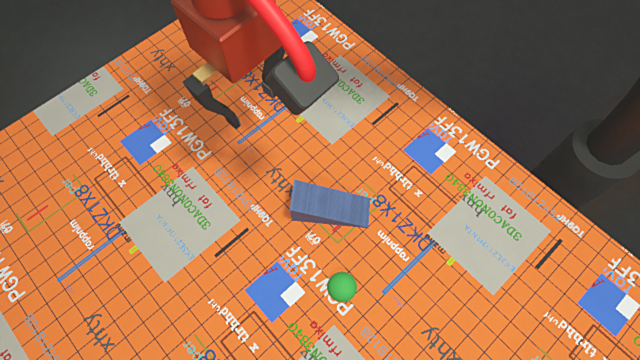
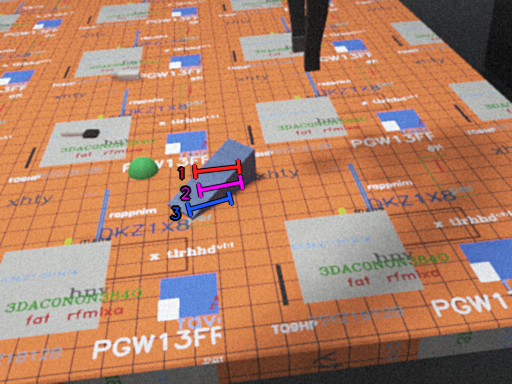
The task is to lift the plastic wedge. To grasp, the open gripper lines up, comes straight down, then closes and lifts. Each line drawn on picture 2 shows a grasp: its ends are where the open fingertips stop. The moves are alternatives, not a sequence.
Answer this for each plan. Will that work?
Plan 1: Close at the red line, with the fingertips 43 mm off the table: No.
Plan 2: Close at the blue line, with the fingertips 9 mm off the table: No.
